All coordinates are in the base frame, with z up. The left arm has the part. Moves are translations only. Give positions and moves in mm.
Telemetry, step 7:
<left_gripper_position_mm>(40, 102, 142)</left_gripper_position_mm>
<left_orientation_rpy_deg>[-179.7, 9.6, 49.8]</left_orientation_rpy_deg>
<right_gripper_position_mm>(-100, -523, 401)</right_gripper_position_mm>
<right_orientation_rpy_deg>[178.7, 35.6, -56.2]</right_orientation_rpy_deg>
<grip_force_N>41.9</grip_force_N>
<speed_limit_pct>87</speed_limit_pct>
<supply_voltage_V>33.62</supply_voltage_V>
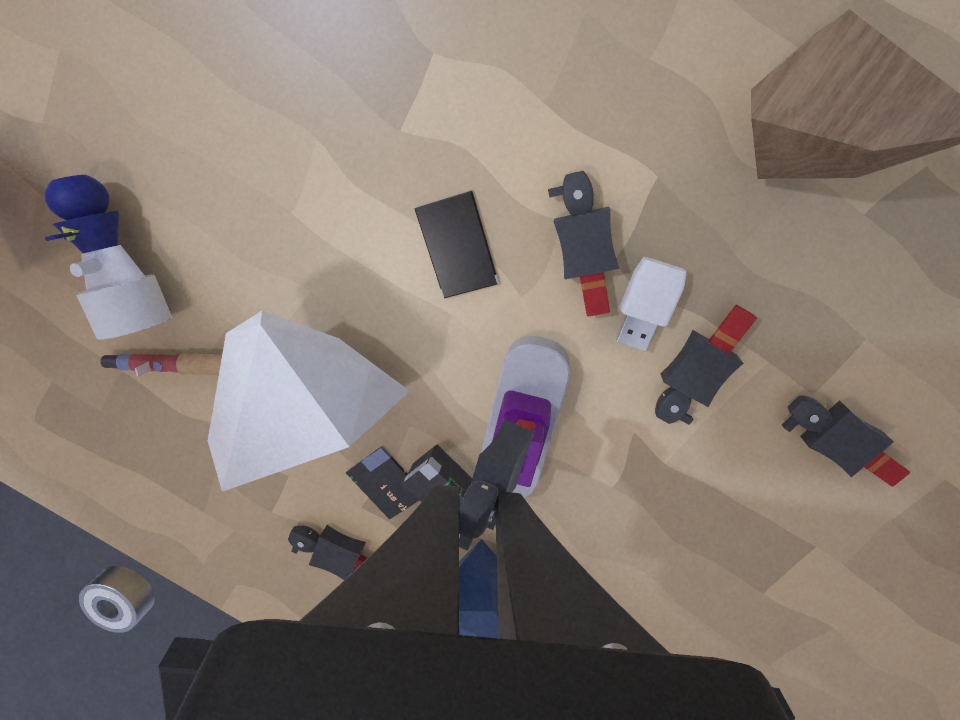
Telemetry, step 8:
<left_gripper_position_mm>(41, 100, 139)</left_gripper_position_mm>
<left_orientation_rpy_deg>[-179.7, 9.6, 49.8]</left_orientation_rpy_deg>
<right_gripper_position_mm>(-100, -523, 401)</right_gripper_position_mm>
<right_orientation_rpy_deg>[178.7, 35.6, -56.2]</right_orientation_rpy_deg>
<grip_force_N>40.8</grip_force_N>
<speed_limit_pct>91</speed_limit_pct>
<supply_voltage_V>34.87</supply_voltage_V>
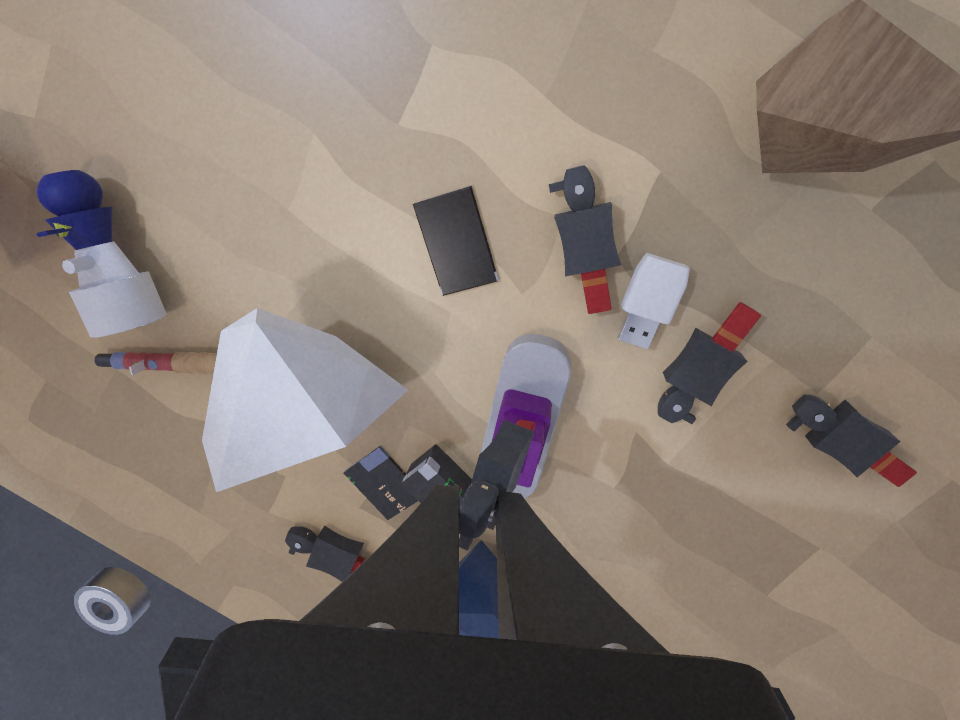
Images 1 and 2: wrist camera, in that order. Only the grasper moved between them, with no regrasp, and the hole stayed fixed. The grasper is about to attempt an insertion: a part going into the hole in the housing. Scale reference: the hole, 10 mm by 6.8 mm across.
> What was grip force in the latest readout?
40.8 N
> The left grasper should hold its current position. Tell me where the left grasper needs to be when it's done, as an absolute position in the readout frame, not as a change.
(41, 100, 139)
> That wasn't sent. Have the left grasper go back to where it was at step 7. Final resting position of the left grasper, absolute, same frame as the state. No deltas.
(40, 102, 142)
